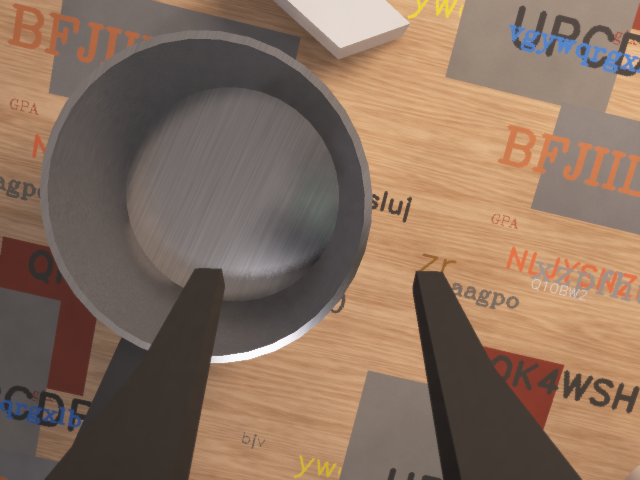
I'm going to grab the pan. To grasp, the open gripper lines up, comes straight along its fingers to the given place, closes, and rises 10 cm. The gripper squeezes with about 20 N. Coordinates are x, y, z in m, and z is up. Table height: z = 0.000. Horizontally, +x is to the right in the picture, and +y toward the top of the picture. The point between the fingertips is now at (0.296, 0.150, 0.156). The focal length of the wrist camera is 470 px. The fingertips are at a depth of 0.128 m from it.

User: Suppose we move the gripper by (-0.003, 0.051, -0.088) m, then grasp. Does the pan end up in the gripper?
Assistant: No.
